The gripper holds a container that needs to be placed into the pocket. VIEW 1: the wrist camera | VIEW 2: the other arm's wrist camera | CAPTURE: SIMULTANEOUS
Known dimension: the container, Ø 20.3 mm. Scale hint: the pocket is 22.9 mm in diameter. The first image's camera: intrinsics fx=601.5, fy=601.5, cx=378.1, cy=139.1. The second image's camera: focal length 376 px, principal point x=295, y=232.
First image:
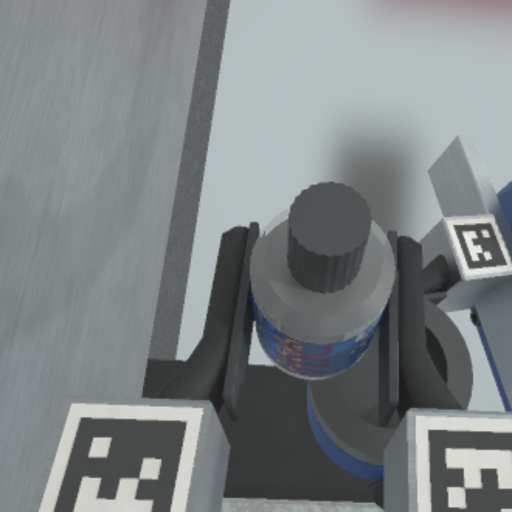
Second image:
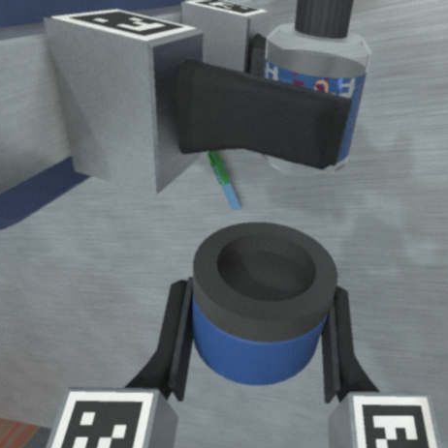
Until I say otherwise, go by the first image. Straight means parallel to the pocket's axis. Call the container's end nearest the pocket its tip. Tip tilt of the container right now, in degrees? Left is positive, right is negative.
+2°
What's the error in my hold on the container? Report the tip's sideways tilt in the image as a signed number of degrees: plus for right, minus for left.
-2°
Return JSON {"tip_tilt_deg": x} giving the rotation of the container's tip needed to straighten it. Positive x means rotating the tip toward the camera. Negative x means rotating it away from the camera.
{"tip_tilt_deg": 2}
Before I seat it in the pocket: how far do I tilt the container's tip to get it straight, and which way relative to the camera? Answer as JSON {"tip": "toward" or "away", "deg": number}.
{"tip": "toward", "deg": 2}
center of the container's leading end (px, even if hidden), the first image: x=315, y=321
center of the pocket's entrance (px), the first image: x=391, y=367
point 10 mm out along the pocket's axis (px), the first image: x=398, y=350
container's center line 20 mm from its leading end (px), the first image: x=321, y=277
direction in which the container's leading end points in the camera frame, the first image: [-0.13, 0.57, 0.81]
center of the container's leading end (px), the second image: x=302, y=160
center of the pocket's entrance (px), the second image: x=267, y=264
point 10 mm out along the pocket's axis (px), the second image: x=273, y=229
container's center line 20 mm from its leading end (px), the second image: x=315, y=70
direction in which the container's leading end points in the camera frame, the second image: [-0.12, 0.79, 0.60]
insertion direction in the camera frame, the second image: [-0.17, 0.79, 0.59]
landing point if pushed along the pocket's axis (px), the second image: x=289, y=228
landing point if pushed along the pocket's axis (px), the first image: x=312, y=358
